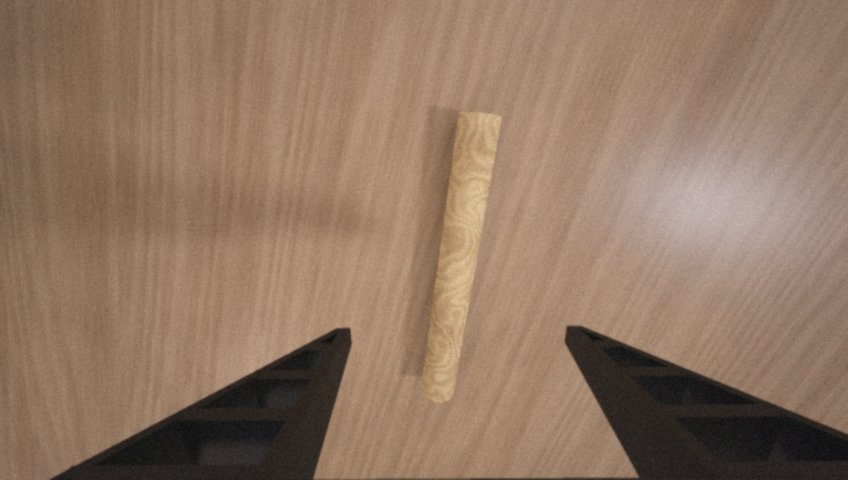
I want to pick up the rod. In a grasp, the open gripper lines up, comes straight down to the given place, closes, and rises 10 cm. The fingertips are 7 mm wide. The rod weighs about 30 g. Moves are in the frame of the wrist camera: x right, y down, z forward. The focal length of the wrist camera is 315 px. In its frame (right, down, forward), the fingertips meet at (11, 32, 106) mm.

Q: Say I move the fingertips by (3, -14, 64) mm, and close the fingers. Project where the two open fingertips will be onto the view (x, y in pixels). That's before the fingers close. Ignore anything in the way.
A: (383, 274) and (516, 272)

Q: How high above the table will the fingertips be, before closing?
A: 10 mm

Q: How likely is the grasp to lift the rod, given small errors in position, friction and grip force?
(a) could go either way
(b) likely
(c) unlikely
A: b
